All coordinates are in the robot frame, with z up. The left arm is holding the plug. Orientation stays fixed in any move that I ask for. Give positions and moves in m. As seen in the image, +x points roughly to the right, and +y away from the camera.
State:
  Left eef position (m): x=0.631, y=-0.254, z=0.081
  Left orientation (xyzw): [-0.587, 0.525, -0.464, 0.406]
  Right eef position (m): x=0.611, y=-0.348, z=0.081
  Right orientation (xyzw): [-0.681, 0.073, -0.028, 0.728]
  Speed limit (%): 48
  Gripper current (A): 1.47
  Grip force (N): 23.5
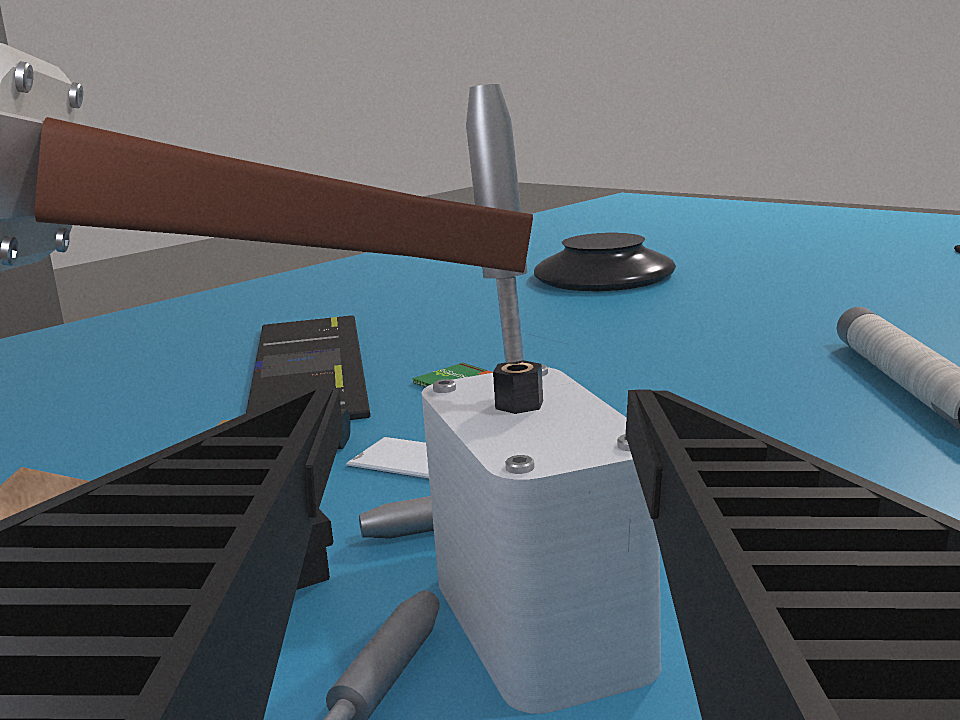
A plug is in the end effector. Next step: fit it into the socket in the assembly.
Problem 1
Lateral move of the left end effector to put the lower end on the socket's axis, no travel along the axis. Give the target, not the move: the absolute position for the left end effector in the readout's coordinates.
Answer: x=0.631, y=-0.254, z=0.081
